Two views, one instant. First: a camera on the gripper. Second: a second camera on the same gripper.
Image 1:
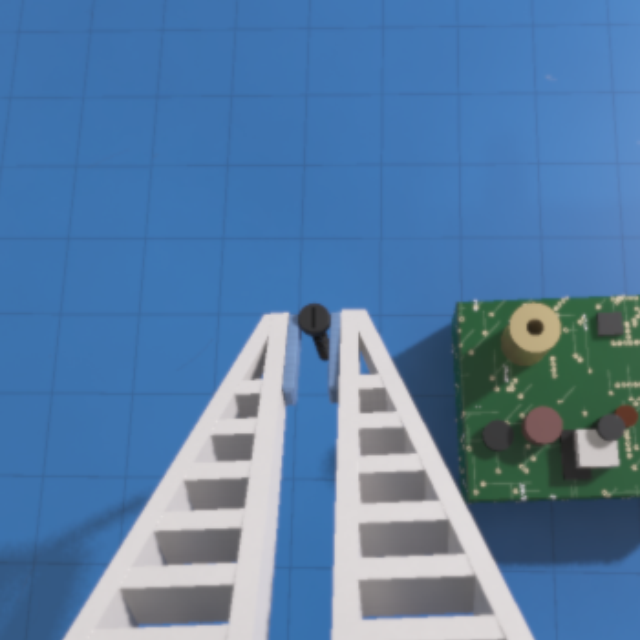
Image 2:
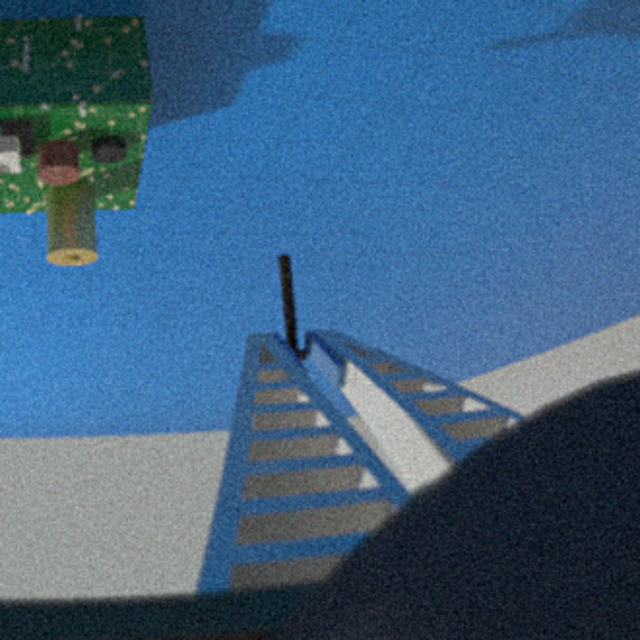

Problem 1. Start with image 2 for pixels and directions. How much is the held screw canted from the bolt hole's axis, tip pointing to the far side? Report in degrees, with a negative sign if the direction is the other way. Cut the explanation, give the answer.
-6
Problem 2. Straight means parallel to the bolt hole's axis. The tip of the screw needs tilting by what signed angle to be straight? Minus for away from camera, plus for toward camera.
-6°
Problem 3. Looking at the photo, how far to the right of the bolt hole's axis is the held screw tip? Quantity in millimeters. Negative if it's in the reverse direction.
42.7
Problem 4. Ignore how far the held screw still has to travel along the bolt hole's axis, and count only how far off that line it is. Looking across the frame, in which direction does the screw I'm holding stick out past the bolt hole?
To the right.
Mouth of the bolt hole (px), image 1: (535, 327)
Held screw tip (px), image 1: (325, 354)
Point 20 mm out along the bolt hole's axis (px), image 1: (553, 300)
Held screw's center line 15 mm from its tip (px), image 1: (317, 329)
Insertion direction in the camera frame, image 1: [0.04, 0.23, 0.97]
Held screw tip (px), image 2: (284, 255)
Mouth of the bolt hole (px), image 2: (72, 257)
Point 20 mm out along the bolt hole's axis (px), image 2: (75, 355)
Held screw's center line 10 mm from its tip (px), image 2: (288, 304)
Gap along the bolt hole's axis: 2.3 mm
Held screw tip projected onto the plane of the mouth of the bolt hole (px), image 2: (282, 244)
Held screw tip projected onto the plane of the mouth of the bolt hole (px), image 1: (326, 356)
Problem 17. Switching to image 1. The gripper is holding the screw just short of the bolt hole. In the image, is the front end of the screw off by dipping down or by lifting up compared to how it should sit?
down
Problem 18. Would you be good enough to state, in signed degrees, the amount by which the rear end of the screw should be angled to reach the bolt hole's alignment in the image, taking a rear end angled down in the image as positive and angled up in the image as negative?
+6°
